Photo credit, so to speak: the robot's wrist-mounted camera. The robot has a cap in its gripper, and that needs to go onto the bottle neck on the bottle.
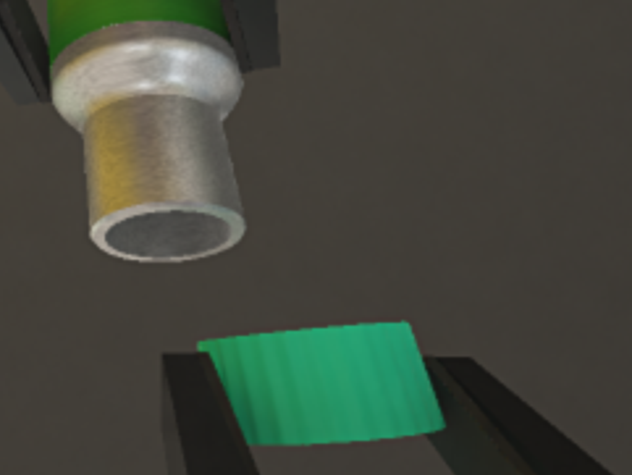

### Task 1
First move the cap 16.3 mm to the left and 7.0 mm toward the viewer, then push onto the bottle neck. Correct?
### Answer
No. Tilt the cap's tail end 11° toward the viewer, pivoting on its leading end. Then make that move, and guide it straight on.

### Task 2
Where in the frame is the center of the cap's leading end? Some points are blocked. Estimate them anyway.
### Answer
[299, 333]

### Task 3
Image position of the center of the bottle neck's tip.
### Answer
[167, 235]

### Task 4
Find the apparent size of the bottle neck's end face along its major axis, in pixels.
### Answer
149 px

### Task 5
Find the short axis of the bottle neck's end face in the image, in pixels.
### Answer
55 px

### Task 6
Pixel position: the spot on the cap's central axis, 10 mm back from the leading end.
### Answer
[323, 421]

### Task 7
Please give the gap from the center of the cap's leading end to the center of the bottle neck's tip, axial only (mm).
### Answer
12.2 mm

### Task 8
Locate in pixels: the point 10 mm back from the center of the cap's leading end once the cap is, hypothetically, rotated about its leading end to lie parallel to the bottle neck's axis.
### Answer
[322, 420]

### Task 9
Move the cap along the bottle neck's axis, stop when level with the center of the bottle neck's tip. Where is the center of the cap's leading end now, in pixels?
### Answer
[275, 242]

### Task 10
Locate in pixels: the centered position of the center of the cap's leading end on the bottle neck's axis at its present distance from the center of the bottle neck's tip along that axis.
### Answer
[181, 326]

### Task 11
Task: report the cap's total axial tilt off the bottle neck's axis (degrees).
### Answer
12°
